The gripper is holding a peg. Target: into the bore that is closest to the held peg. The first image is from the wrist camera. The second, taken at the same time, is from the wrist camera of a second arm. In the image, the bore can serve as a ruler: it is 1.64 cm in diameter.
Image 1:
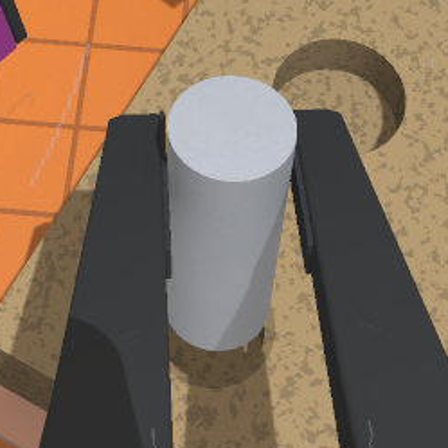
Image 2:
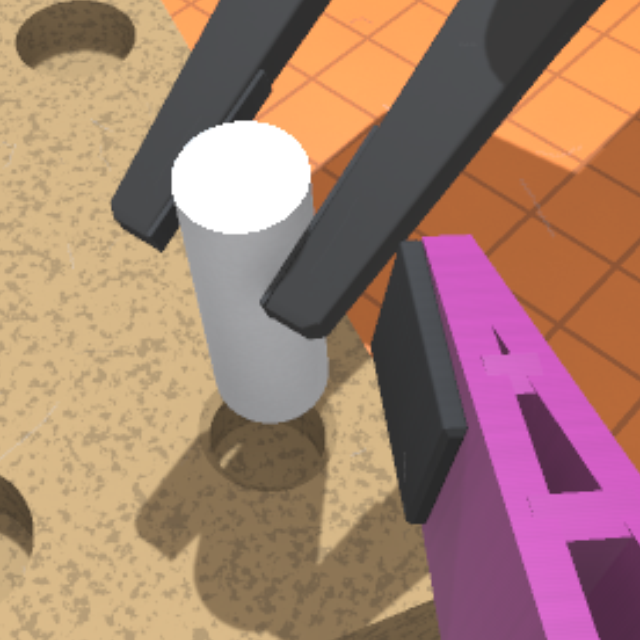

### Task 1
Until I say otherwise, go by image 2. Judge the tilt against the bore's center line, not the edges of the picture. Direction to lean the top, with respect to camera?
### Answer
Away from the camera.

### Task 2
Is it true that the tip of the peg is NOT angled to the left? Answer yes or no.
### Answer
yes

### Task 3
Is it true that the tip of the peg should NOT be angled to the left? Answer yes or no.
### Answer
no

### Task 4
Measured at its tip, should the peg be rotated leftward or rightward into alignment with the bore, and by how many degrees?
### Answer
Leftward, 5°

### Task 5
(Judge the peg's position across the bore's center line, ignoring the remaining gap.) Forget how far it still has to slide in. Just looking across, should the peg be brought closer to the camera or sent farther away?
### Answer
closer

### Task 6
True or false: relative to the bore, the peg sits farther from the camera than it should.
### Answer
True

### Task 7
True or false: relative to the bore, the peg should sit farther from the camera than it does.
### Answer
False
